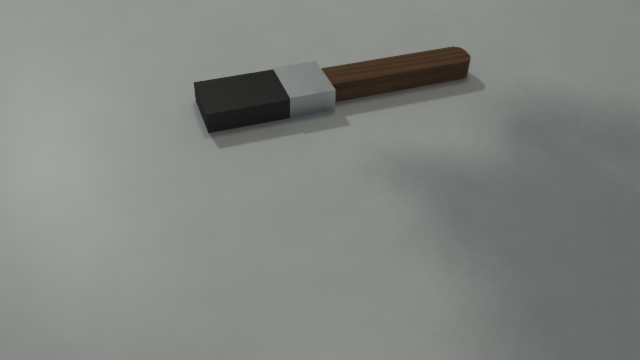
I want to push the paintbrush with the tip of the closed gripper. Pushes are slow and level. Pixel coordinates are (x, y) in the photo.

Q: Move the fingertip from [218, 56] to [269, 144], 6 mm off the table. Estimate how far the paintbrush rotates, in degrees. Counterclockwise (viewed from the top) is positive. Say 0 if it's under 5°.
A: 43
